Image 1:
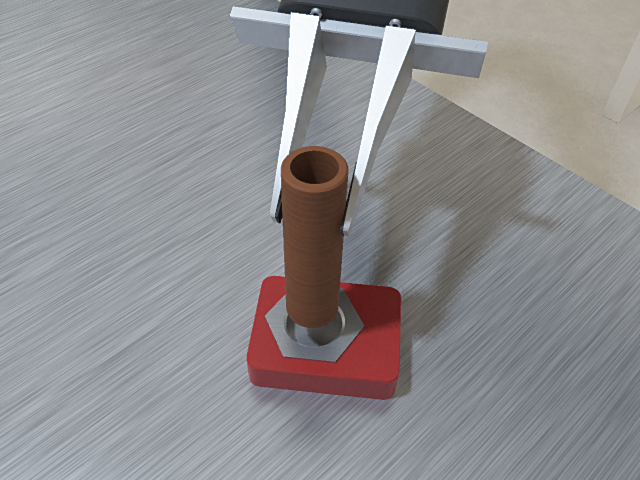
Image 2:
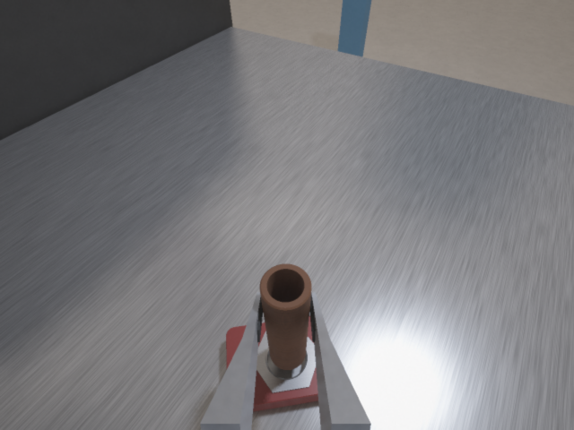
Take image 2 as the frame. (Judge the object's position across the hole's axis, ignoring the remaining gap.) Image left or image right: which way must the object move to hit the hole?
Image left
